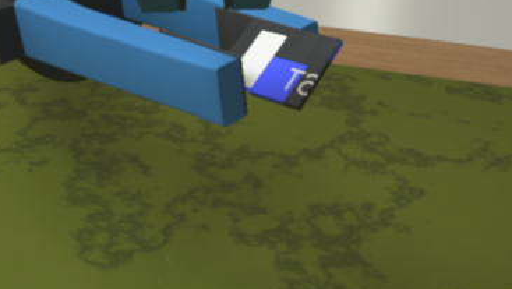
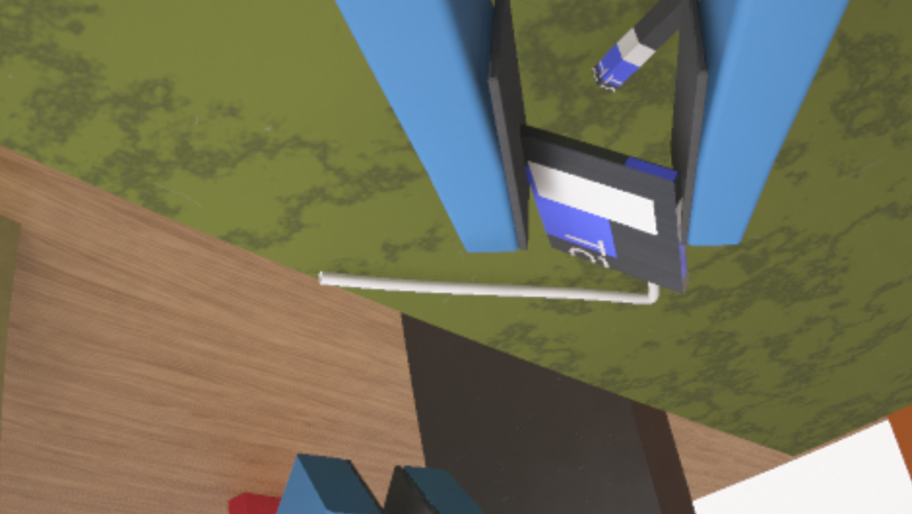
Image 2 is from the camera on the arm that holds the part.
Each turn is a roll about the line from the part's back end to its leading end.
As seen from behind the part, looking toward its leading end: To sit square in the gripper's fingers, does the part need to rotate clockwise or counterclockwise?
counterclockwise
